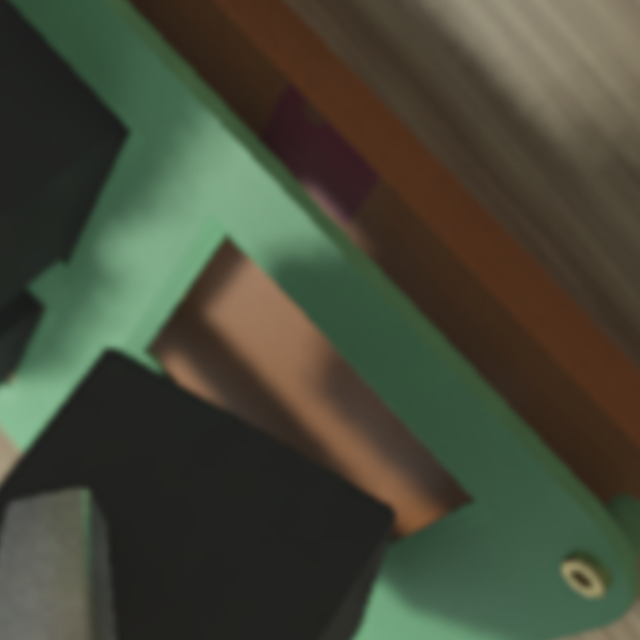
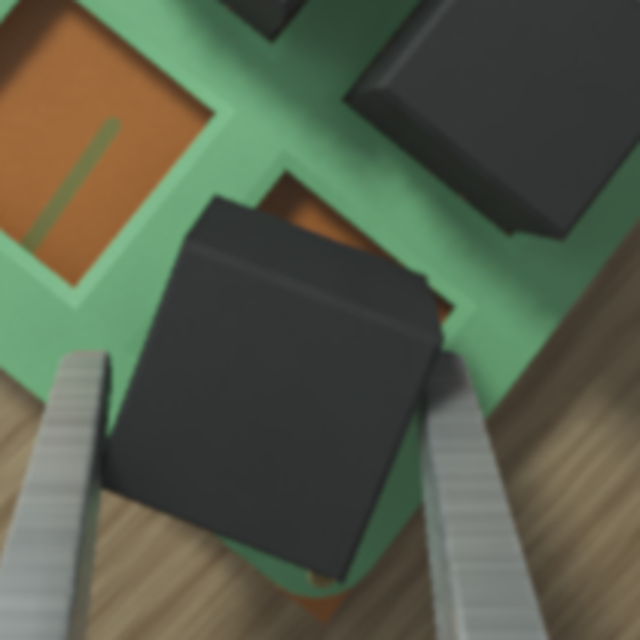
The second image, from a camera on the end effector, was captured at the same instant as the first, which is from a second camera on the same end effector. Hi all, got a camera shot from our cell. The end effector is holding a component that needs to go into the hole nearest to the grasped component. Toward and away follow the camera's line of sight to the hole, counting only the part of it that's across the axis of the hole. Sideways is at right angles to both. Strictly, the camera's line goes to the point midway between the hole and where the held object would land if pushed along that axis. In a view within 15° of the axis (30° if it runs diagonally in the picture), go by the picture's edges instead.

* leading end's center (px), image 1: (246, 488)
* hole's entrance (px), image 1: (284, 421)
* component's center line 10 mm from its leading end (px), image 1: (193, 566)
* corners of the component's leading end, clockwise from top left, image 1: (120, 348), (392, 505), (359, 613), (133, 475)
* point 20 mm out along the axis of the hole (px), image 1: (146, 549)
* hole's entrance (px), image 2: (303, 326)
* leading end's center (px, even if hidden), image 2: (280, 334)
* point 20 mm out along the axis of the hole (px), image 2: (318, 349)
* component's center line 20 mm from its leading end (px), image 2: (270, 383)
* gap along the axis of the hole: 6.8 mm
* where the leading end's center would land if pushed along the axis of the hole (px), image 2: (277, 327)
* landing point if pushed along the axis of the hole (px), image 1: (291, 447)
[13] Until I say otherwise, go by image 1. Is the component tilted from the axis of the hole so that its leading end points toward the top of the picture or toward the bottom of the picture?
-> up
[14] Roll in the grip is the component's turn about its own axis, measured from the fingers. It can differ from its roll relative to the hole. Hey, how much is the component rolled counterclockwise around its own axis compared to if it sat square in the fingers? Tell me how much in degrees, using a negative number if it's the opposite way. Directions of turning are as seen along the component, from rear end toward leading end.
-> -21
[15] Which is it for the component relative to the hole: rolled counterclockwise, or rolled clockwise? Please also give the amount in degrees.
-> 18 deg counterclockwise
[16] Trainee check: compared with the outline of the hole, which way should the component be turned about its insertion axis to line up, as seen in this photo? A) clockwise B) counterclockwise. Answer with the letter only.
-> A
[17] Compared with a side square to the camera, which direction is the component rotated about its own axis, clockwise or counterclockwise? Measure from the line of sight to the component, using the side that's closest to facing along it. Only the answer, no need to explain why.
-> counterclockwise
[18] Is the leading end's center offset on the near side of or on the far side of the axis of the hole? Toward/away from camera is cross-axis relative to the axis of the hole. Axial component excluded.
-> far side
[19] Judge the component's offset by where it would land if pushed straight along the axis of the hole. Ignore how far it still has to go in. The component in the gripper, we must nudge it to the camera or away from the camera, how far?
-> To the camera, 3.0 mm.
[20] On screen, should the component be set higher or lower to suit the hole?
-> higher
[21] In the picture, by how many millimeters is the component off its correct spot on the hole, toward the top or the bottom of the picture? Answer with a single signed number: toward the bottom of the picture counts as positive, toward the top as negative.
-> +2.4 mm
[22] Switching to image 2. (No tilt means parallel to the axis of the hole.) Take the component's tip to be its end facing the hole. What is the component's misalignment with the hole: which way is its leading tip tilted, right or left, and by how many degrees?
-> Right, 8 degrees
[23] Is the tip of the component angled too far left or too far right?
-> Too far right
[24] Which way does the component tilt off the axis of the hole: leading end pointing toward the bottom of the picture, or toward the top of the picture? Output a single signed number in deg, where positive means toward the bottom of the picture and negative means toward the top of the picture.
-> -8
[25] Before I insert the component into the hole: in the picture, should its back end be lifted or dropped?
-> Lifted
